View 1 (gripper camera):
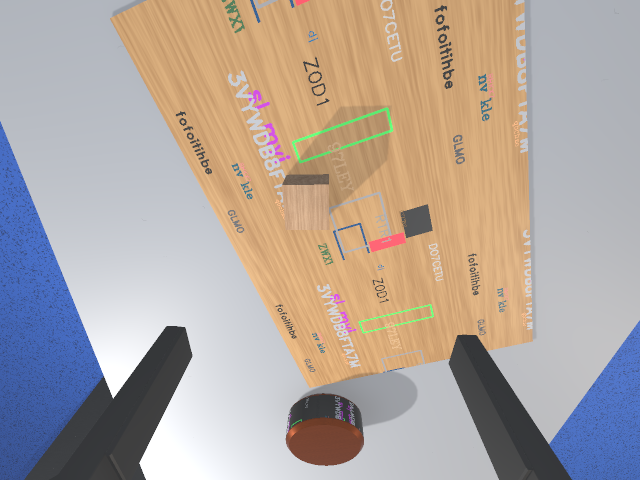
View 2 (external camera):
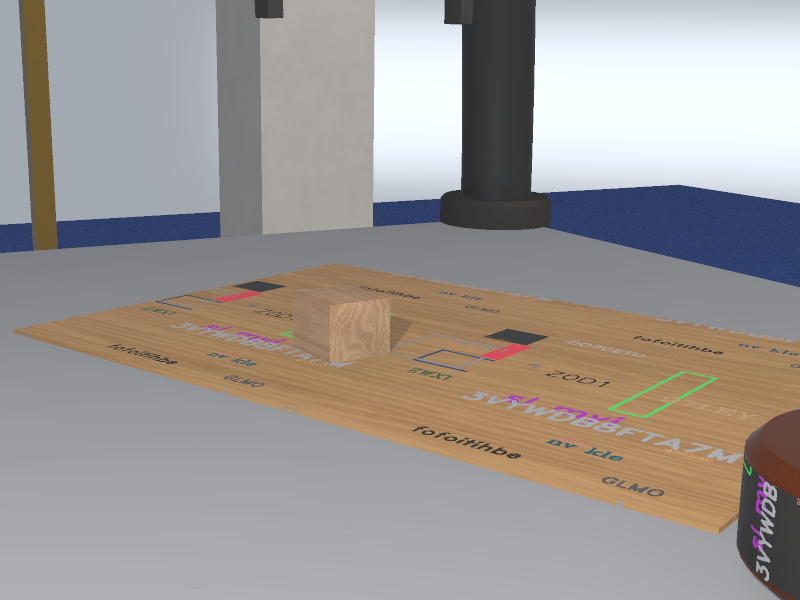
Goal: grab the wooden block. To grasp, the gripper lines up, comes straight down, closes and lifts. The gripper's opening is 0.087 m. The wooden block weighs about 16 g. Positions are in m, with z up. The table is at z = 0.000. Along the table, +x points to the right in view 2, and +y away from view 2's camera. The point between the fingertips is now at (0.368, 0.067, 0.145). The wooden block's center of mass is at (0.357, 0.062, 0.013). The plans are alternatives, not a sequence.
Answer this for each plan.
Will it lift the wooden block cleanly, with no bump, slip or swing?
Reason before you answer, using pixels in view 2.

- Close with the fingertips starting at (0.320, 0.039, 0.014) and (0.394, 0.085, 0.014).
Open fingertips: (252, 331) and (422, 309)
Their height above the table: 0.014 m
Way in: clear.
The fingers overlap it by 0.012 m from their tips.
Width at the pads: 0.031 m
Once gripped, the pads press on it head-on.
Weight: about 16 g
Center of mass: (341, 322), 0.000 m horizontally from the middle of where it's gripped
The pads can hold that.
Answer: Yes.

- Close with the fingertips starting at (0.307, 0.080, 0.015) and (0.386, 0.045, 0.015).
Open fingertips: (234, 307) and (405, 328)
Their height above the table: 0.015 m
Way in: clear.
The fingers overlap it by 0.011 m from their tips.
Width at the pads: 0.039 m
Once gripped, the pads press on it about 10° from head-on.
Weight: about 16 g
Center of mass: (341, 322), 0.004 m horizontally from the middle of where it's gripped
The pads can hold that.
Answer: Yes.

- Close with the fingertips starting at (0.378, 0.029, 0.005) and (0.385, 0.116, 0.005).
Open fingertips: (386, 360) and (401, 313)
Their height above the table: 0.005 m
Way in: clear.
The fingers overlap it by 0.021 m from their tips.
They meet a corner or a slope.
That's too steep for friction to hold.
Answer: No.
